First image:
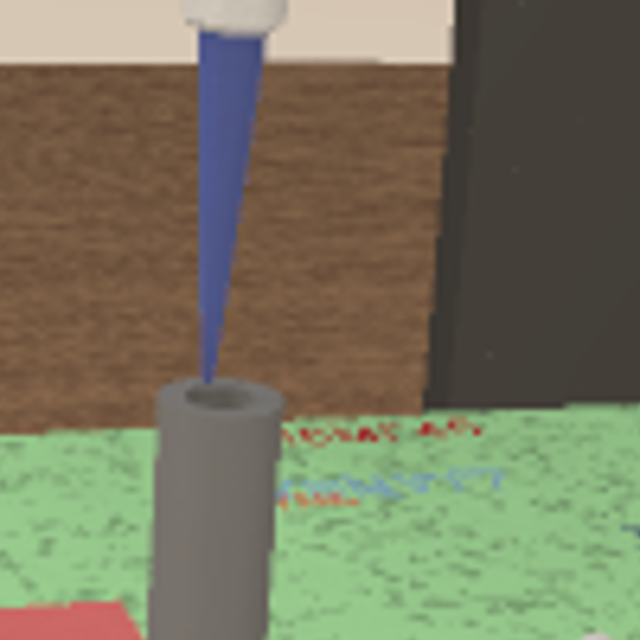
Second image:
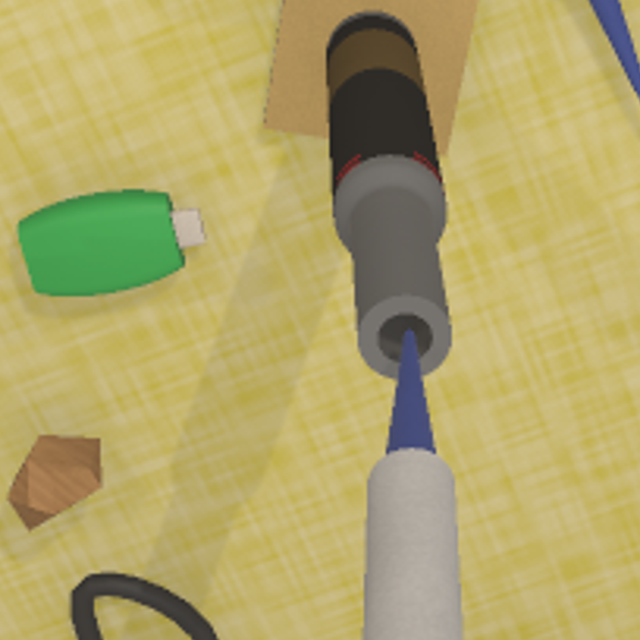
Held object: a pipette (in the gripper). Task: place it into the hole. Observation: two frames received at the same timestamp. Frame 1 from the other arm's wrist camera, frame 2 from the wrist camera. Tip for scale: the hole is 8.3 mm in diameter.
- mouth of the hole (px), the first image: [221, 397]
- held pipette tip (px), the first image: [207, 380]
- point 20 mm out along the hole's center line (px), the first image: [230, 227]
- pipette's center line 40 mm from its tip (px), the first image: [232, 35]
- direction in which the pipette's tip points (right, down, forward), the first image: [-0.03, 0.89, 0.45]
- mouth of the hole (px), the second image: [404, 338]
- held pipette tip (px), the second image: [409, 334]
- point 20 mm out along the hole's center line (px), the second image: [412, 403]
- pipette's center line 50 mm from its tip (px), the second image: [411, 520]
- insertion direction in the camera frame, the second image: [-0.07, -0.43, 0.90]
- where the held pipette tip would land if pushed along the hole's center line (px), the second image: [408, 328]
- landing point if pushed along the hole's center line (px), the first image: [206, 396]
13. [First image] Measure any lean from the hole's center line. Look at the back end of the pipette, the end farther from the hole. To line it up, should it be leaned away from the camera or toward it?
Away
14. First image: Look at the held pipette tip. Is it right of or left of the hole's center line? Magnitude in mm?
left, 1.7 mm
